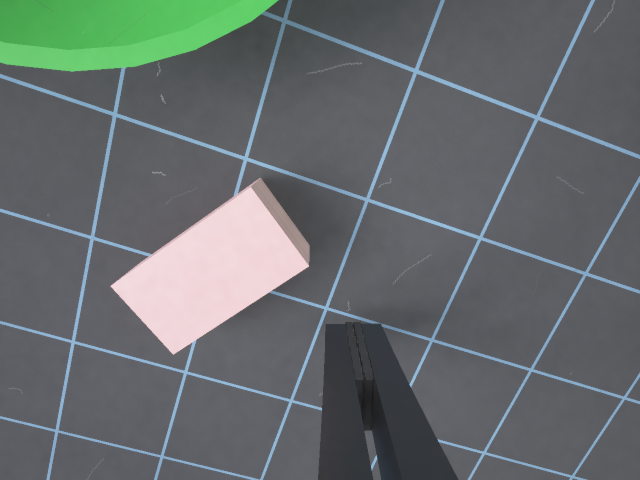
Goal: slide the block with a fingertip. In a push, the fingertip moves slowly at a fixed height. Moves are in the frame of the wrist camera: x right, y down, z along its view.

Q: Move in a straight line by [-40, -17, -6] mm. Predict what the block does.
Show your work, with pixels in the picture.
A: The push goes from [352, 343] to [218, 290].
In the picture, it goes mostly left.
The center of mass is at [217, 264].
The push's line passes below the center of mass.
Pushing left, below the center of mass, turns it clockwise.
Answer: It slides, and turns clockwise by about 30° (seen from above).

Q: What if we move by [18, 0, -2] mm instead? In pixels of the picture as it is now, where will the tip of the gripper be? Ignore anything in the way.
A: [412, 345]

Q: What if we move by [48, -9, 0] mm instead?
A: [506, 313]
